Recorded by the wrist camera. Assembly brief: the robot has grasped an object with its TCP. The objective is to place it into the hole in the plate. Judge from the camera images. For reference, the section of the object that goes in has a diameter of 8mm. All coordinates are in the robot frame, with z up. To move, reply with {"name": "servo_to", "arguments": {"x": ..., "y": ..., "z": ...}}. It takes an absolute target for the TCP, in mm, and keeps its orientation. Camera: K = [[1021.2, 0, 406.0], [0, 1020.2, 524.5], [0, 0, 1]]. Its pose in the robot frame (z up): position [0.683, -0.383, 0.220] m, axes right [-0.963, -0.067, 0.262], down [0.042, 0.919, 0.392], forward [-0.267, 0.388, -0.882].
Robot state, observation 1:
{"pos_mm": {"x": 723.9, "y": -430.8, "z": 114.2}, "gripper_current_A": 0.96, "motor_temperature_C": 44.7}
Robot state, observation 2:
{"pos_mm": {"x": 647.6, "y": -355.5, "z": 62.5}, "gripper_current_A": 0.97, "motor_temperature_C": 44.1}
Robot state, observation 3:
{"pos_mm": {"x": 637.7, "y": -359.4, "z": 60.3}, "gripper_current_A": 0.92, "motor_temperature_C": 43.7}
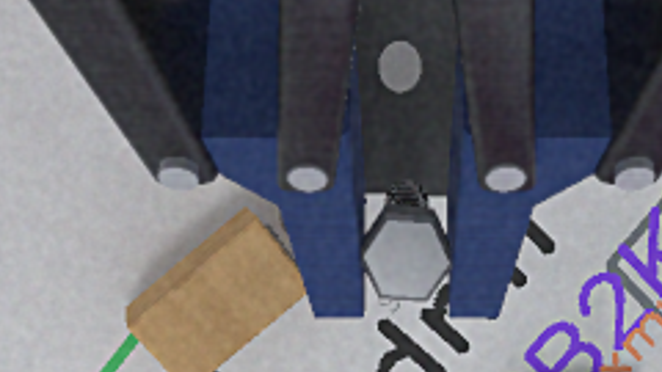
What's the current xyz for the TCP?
{"x": 637.7, "y": -359.4, "z": 60.3}
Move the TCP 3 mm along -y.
{"name": "servo_to", "arguments": {"x": 637.7, "y": -362.4, "z": 60.3}}
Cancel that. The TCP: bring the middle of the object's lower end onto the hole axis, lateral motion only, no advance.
{"name": "servo_to", "arguments": {"x": 637.2, "y": -381.7, "z": 60.3}}
